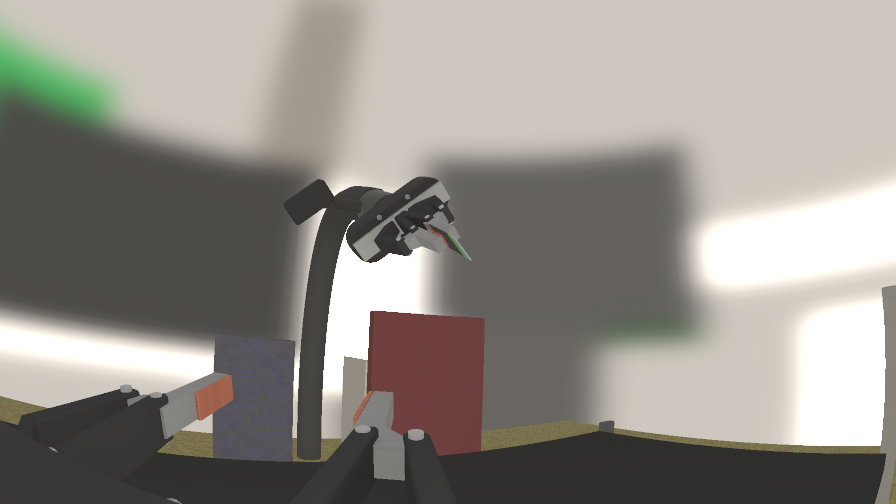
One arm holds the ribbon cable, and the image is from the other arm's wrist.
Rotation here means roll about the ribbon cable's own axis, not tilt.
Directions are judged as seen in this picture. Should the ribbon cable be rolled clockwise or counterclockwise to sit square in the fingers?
clockwise
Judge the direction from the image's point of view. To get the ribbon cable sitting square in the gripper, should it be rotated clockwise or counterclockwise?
clockwise
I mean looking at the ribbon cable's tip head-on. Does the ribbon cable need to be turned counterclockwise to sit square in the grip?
no
